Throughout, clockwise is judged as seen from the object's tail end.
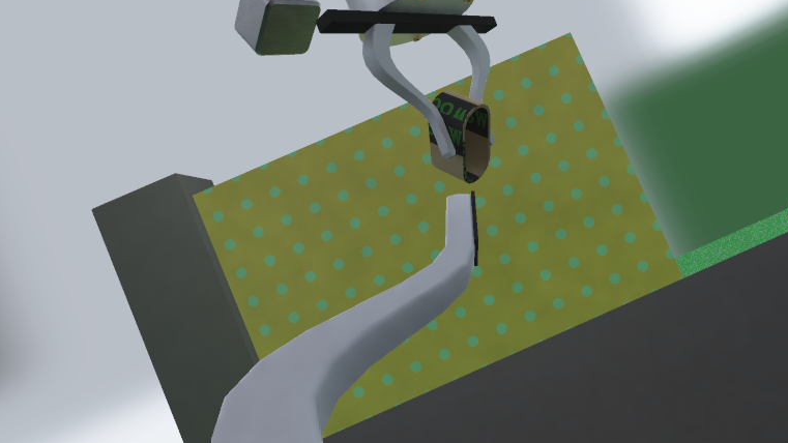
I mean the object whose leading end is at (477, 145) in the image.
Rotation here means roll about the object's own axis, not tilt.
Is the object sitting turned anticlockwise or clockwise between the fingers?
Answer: clockwise
